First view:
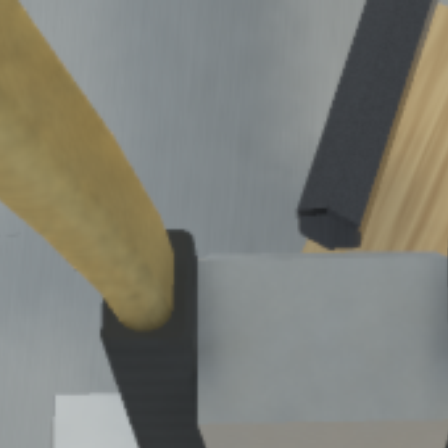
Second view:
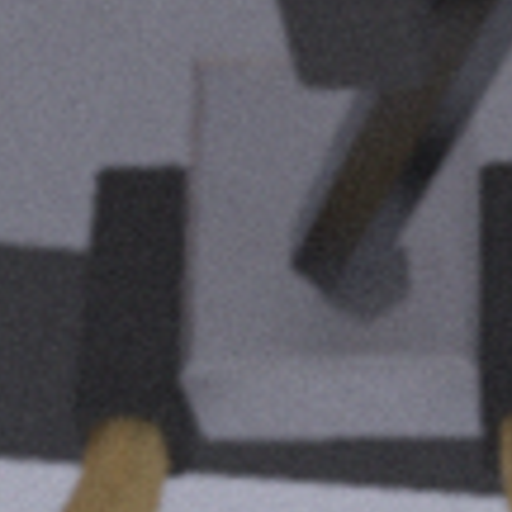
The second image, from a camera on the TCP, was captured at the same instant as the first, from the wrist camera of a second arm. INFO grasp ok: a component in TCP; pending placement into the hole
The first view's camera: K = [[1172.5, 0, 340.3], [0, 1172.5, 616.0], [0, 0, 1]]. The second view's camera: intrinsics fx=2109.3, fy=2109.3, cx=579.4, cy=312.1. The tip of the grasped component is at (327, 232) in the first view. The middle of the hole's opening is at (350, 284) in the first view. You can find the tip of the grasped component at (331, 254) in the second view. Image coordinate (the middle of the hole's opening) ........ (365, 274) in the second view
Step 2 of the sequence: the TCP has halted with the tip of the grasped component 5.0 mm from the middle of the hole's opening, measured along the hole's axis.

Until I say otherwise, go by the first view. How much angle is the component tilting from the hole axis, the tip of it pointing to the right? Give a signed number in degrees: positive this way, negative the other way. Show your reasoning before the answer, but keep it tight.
Tip at (327, 232)
20 mm back along its center line: (384, 55)
If it were straight, that would be at (323, 41)
The difference has a component of 60.9 px to the right
At about 10.23 px/mm, that's 60.9 / 10.23 = 6.0 mm
Its tail end leans asin(6.0 / 20) = 17° that way, so its tip points to the left
So: -17
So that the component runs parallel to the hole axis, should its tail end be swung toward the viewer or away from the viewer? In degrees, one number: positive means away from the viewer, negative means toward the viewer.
-3
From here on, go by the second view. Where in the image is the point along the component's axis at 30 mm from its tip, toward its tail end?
(445, 44)
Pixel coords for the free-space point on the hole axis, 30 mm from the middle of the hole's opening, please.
(334, 91)
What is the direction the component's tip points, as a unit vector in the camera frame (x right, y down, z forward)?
[-0.33, 0.39, 0.86]
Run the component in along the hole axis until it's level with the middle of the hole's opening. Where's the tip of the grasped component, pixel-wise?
(336, 280)
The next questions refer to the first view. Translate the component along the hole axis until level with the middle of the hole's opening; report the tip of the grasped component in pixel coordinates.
(328, 282)
